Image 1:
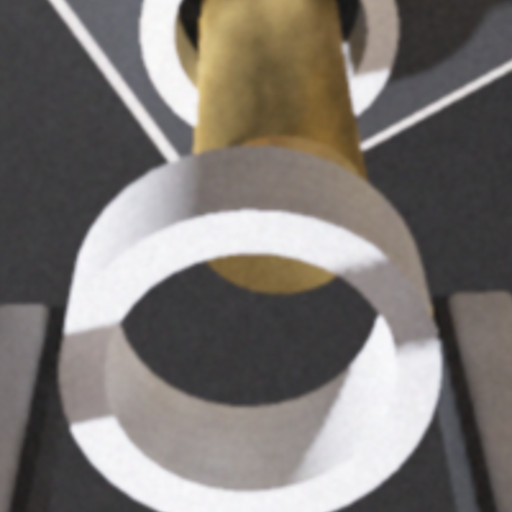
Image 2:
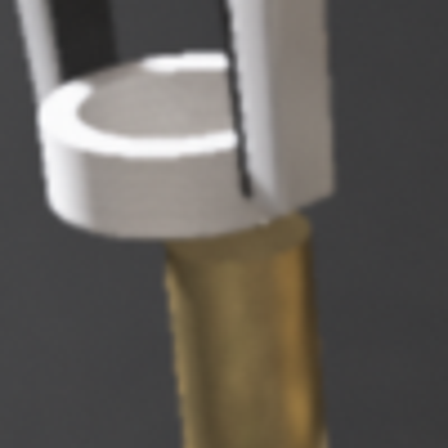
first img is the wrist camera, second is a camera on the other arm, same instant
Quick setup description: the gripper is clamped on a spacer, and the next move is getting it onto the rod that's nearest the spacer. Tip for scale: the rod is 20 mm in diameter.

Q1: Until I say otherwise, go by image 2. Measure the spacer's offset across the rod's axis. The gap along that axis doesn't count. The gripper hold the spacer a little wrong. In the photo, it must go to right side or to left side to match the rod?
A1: Right side
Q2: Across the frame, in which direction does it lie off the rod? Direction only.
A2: left
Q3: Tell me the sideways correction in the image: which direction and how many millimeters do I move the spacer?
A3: Right, 5.9 mm
